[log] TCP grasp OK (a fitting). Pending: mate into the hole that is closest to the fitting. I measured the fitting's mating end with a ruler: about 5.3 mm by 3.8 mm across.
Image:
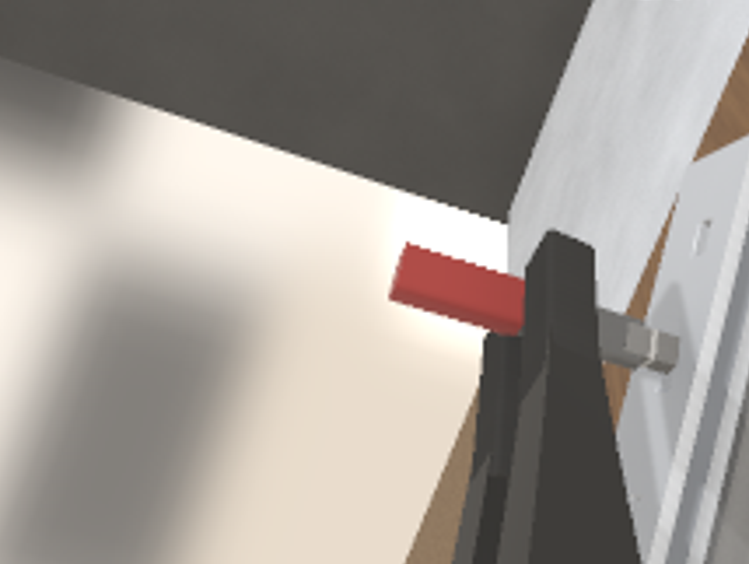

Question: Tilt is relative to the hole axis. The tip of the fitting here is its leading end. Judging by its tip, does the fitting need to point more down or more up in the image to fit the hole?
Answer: down
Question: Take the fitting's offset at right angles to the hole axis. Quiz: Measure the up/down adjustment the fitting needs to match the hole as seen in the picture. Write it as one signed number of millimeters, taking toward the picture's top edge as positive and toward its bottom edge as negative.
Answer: -3 mm
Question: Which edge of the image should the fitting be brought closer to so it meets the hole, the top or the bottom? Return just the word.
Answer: bottom
